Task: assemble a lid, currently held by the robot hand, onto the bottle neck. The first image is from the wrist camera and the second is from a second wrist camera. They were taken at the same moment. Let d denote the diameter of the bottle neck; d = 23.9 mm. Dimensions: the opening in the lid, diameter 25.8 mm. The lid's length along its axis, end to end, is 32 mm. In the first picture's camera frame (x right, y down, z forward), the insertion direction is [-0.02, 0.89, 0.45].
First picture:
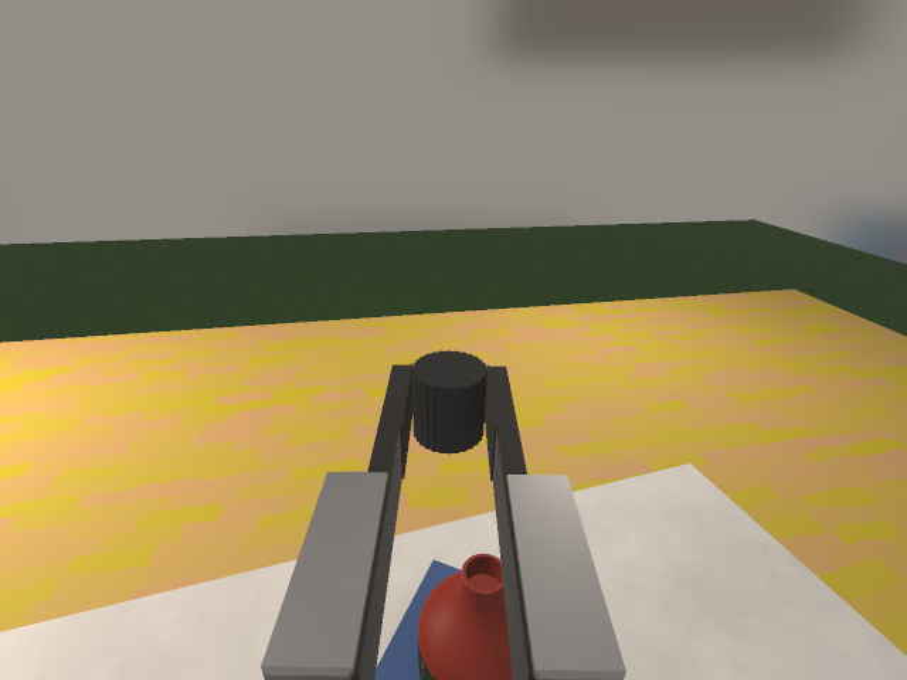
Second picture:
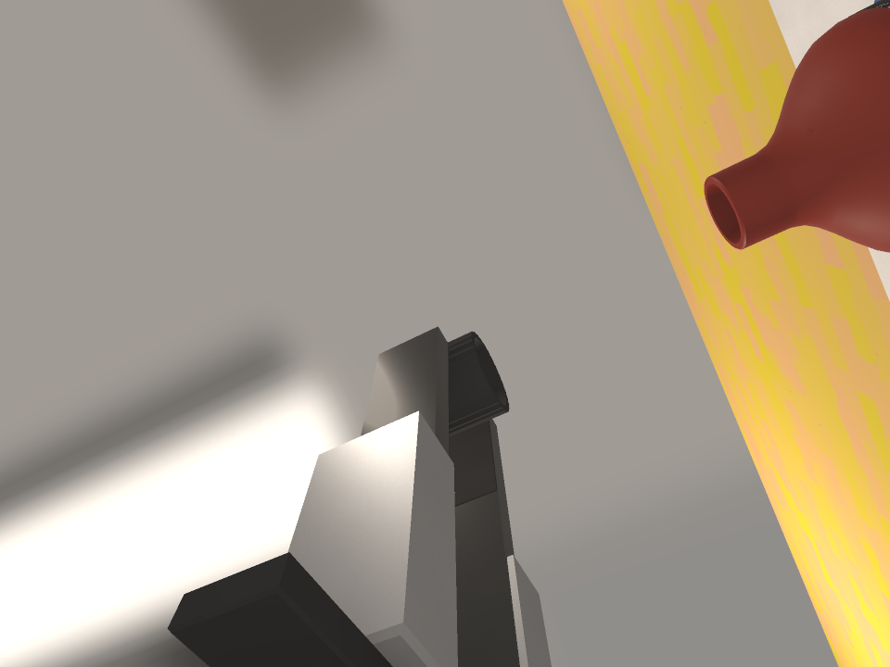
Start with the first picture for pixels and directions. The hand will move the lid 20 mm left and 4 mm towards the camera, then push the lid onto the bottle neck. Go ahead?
No. That move goes the wrong way. Shift the lid 20 mm right and 4 mm towards the camera. Then push it straight on.
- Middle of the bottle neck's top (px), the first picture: (484, 572)
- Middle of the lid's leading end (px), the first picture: (448, 430)
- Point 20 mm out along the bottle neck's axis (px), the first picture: (486, 545)
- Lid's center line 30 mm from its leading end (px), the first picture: (449, 371)
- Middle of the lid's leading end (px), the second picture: (490, 371)
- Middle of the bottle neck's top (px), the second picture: (723, 213)
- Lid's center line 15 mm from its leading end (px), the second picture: (452, 387)
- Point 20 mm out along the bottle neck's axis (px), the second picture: (658, 244)
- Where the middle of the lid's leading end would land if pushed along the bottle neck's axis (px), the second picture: (732, 264)
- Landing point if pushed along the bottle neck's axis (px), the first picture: (446, 563)
